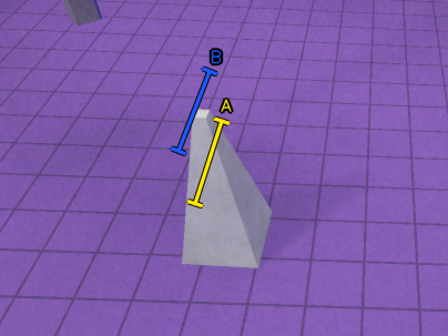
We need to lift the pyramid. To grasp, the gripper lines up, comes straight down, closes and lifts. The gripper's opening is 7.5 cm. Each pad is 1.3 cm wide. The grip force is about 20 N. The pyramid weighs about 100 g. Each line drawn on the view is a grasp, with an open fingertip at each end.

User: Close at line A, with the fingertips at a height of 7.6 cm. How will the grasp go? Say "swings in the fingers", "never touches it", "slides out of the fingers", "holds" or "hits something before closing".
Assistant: holds
